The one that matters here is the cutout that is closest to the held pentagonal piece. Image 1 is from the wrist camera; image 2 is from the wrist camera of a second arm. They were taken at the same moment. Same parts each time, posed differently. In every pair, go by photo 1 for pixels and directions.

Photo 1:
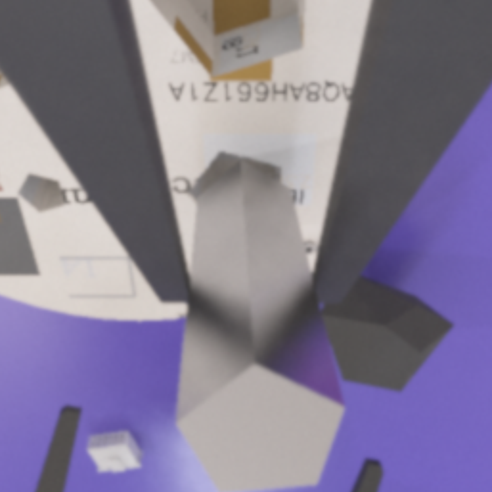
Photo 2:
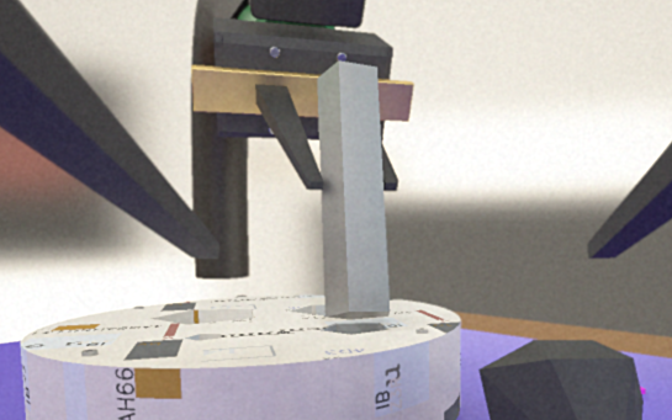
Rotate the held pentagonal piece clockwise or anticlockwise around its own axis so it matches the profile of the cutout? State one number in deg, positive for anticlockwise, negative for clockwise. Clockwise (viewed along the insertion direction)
13
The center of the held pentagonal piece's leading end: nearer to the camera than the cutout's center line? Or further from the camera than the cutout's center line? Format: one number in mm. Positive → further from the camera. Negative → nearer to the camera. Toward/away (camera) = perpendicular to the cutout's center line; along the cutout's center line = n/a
1.1
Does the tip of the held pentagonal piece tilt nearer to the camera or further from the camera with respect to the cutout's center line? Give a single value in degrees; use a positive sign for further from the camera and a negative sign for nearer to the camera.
16

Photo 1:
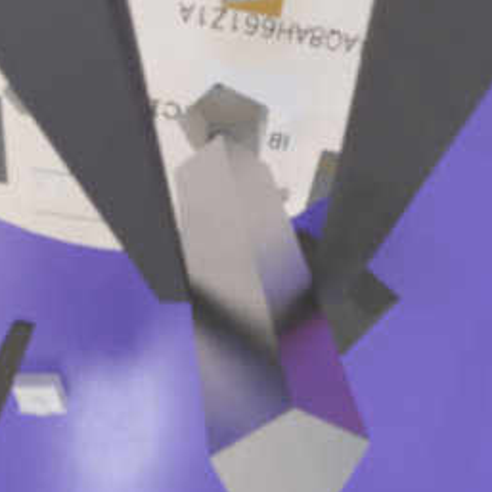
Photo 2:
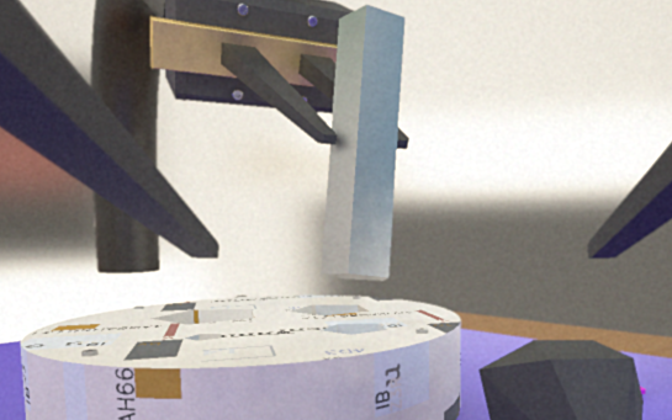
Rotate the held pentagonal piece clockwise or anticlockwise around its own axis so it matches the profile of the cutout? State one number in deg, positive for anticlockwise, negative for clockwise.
9
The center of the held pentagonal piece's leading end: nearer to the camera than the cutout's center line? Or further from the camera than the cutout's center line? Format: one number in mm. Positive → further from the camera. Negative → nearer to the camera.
3.8
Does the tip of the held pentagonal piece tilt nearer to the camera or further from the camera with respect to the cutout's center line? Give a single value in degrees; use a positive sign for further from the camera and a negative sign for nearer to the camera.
7

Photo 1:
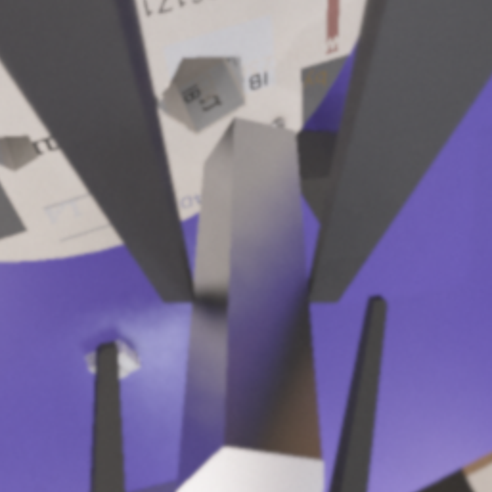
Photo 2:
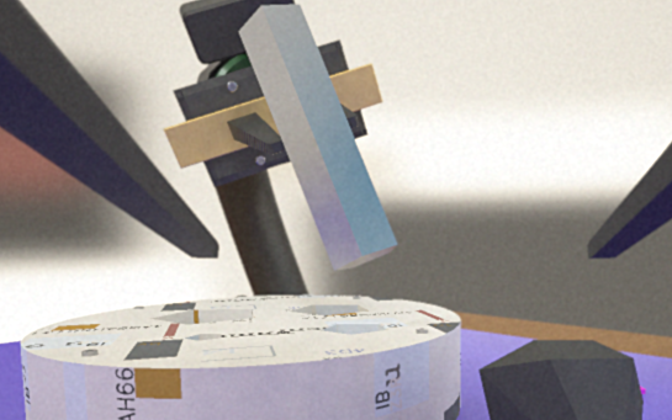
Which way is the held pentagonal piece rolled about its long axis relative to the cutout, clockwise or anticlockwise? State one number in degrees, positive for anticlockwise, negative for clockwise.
-2
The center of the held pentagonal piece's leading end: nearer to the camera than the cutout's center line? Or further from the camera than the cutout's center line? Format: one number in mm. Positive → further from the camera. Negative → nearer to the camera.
2.9
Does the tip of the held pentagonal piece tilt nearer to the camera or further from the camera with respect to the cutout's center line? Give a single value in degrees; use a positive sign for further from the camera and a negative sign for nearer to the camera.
18

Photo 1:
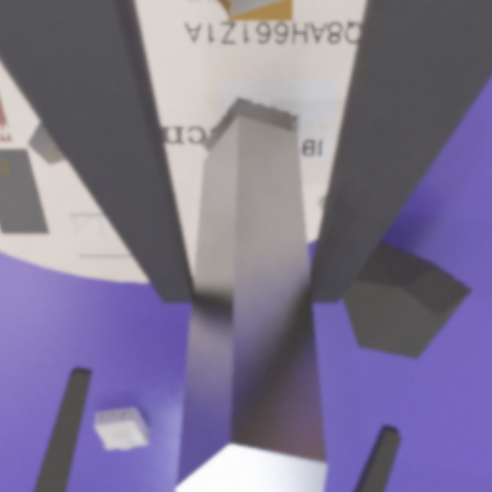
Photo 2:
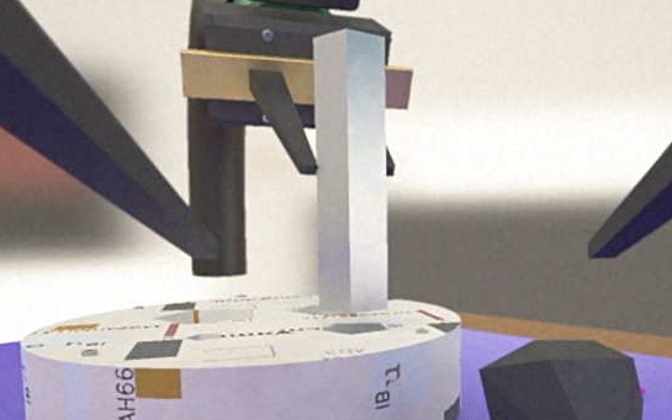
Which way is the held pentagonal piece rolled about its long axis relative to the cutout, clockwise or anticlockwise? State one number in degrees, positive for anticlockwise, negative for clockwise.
0
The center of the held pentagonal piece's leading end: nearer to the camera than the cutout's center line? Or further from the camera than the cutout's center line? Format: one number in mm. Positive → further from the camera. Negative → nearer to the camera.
0.0
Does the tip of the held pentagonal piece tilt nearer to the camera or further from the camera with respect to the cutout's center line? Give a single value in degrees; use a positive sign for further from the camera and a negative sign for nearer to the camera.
0
